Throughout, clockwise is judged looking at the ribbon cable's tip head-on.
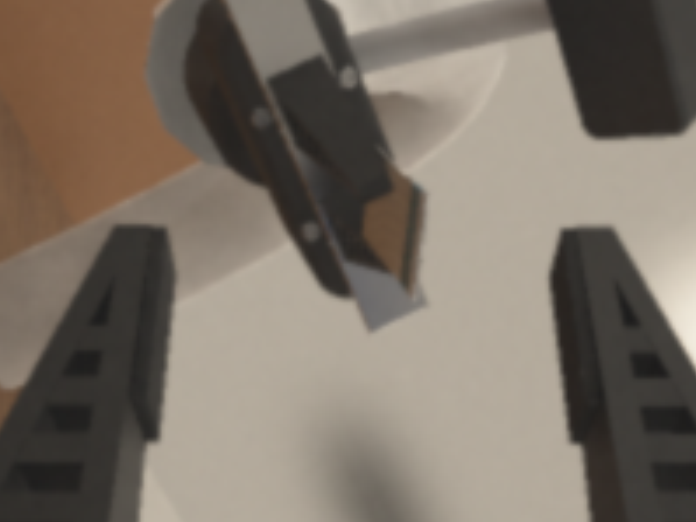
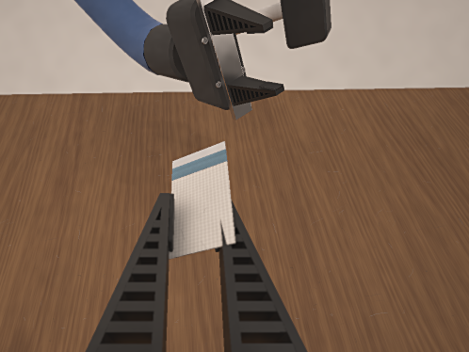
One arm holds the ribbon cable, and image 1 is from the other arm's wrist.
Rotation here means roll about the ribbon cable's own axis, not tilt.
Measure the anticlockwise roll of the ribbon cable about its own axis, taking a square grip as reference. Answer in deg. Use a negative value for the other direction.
-28
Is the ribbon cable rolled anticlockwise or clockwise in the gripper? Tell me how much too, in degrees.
Clockwise, 28°
